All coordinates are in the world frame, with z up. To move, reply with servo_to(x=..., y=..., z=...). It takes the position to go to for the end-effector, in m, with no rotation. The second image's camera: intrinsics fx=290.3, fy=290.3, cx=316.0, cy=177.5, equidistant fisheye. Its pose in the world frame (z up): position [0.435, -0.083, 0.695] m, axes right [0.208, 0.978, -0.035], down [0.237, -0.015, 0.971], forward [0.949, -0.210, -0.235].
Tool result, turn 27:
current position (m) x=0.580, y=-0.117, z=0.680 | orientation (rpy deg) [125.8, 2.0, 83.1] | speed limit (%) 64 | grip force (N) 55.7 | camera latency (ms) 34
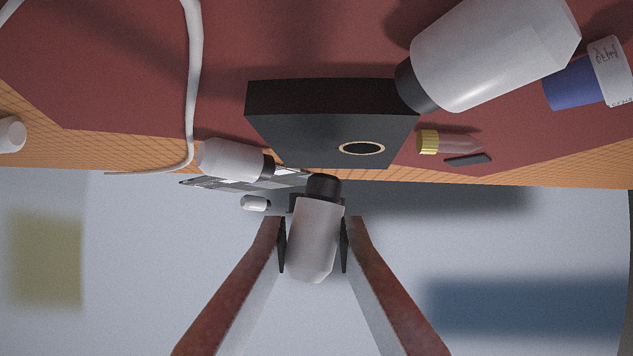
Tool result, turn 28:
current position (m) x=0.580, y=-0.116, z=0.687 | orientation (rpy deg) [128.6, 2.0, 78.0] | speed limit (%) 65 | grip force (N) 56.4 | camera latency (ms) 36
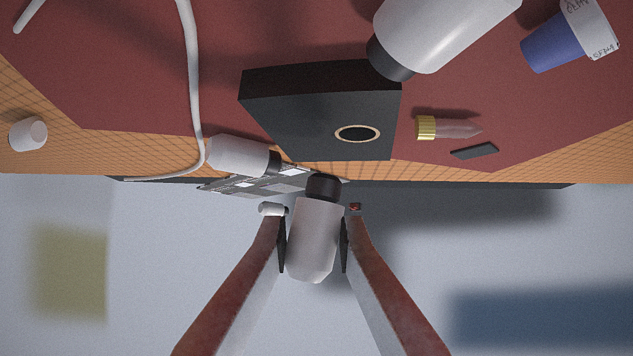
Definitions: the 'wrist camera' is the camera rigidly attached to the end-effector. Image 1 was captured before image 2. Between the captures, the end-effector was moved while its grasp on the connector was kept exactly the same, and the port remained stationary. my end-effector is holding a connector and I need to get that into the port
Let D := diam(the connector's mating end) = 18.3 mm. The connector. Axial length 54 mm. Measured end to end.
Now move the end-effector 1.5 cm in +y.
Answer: servo_to(x=0.580, y=-0.101, z=0.687)
